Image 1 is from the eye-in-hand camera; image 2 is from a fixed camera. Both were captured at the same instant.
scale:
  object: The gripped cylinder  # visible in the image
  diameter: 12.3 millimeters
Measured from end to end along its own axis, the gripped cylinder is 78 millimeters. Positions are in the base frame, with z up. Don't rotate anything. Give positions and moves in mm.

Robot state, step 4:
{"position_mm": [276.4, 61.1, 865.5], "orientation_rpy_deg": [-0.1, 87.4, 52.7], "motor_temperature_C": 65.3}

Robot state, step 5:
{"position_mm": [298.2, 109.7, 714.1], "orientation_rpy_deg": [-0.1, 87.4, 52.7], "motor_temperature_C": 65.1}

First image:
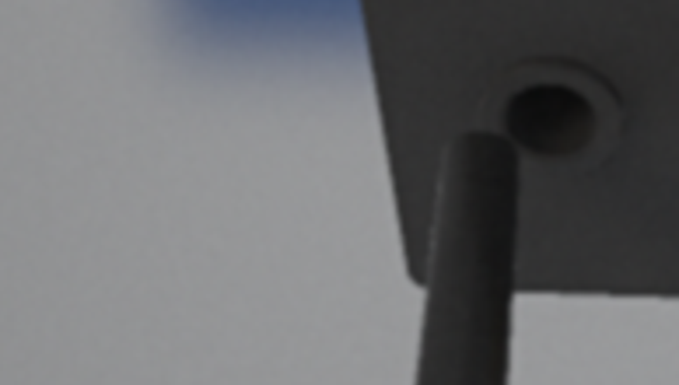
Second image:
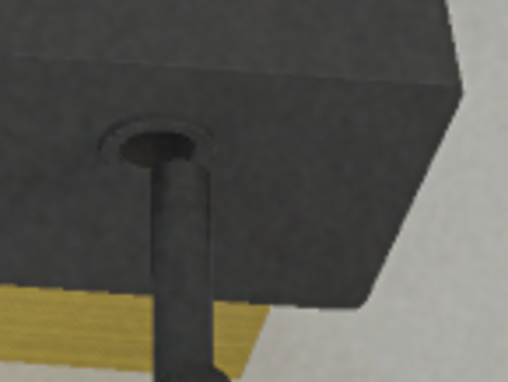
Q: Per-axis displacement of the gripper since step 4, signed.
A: [21.8, 48.6, -151.4]
